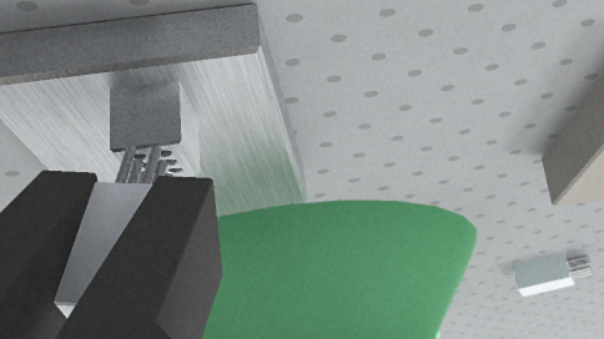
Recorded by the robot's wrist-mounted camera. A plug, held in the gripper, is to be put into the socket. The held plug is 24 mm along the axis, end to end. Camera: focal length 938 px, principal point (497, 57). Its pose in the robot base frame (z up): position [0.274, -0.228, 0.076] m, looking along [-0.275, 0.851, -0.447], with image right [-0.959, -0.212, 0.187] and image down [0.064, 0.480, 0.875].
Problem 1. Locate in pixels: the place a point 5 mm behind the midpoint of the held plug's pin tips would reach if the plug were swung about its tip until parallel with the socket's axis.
(151, 194)
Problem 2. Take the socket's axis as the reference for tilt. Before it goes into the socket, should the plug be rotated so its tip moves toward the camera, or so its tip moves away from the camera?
It should be rotated so its tip moves toward the camera.
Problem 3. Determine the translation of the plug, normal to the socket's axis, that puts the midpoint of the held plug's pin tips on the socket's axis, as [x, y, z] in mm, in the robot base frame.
[-0.5, 4.4, 0.0]
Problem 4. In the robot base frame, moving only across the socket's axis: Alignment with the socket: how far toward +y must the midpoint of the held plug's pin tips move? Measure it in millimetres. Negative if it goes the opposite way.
4.4
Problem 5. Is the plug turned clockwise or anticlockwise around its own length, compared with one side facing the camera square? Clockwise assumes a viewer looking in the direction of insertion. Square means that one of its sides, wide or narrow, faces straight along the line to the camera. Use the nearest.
Anticlockwise
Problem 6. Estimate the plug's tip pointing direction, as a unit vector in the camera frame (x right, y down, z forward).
[0.04, -0.79, 0.62]
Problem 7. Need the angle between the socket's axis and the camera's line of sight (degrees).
67°
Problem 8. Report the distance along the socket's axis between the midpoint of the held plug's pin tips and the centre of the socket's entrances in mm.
1.4 mm
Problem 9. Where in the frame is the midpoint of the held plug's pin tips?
(150, 161)
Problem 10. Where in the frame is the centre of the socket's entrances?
(157, 164)
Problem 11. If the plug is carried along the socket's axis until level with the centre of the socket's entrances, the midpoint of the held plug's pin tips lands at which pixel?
(150, 152)
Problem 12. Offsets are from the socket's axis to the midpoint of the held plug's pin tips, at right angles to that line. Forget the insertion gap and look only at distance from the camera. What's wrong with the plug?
Too close to the camera.
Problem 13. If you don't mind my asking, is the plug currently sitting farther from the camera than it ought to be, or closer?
closer
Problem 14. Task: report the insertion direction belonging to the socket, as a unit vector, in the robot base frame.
[0.00, 0.00, -1.00]
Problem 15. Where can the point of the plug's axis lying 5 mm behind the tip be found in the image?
(141, 192)
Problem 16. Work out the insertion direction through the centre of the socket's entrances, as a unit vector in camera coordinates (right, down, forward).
[-0.19, -0.87, 0.45]
